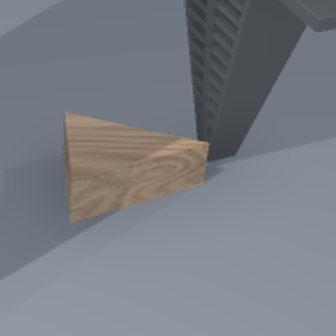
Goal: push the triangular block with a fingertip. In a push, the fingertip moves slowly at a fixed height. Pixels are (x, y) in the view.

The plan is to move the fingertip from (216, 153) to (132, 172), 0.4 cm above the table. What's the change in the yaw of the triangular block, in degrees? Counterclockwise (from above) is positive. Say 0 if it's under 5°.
-36
